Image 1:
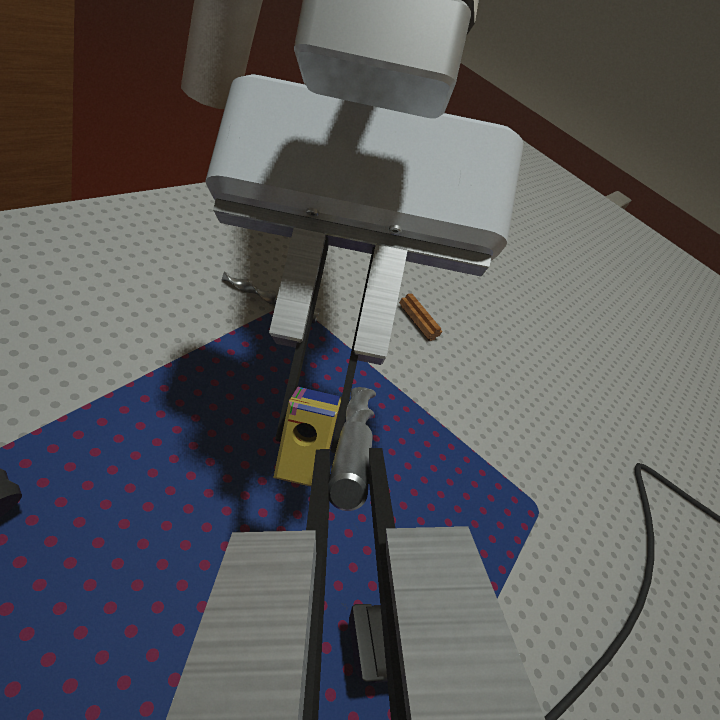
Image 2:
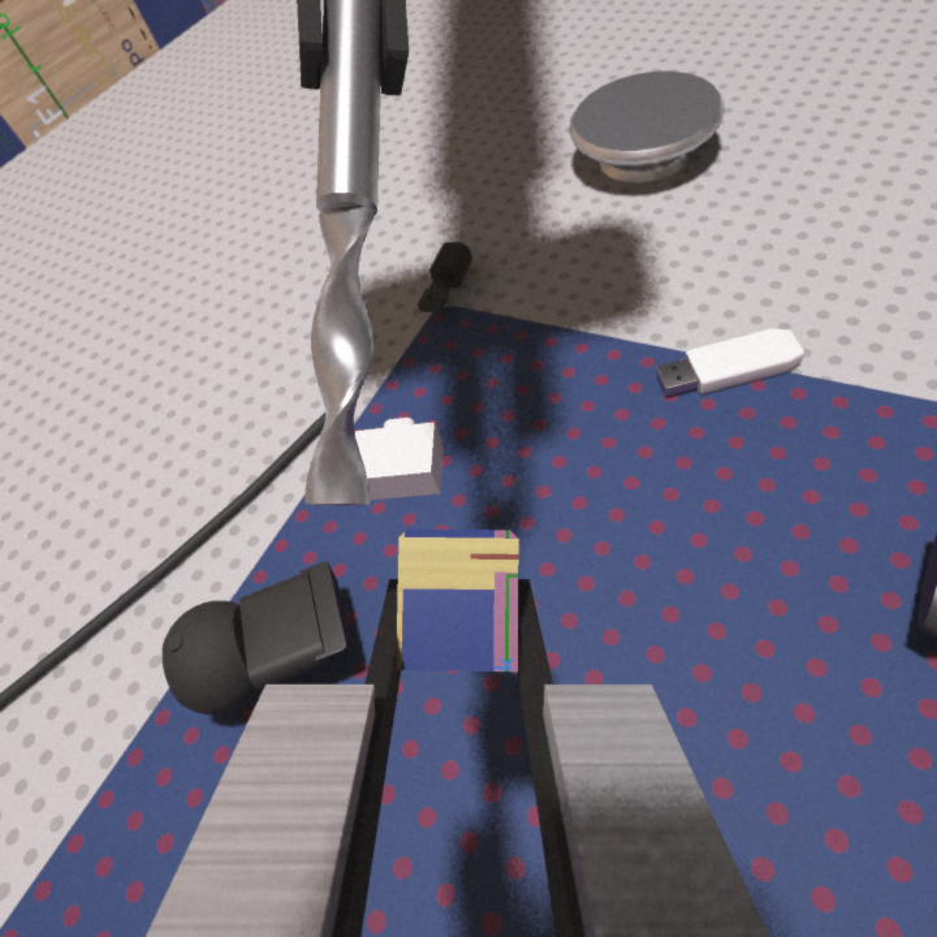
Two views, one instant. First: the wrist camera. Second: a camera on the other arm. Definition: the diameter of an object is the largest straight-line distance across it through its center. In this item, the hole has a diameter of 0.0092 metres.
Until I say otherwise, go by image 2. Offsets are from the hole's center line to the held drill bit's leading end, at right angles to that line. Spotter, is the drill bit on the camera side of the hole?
Yes
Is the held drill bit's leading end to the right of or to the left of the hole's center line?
left
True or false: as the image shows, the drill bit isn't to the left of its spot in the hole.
False
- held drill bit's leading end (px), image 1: (363, 392)
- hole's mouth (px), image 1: (304, 434)
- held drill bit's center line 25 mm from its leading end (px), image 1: (359, 415)
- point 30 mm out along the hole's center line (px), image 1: (290, 468)
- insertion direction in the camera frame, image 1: [0.06, -0.22, 0.97]
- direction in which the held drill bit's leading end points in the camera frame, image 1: [0.06, -0.22, 0.97]
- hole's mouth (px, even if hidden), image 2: (465, 531)
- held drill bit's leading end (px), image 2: (337, 504)
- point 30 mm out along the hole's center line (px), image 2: (467, 360)
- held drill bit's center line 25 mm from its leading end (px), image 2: (342, 331)
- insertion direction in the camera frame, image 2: [-0.01, 0.99, -0.11]
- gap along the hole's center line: 2.9 mm
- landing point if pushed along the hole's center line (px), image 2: (336, 525)
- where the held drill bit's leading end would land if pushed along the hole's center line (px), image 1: (363, 390)
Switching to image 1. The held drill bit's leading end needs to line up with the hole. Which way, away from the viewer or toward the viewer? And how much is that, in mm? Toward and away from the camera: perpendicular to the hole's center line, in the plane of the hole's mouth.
23.1 mm away
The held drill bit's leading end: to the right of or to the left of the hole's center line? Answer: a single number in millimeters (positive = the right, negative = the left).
15.8
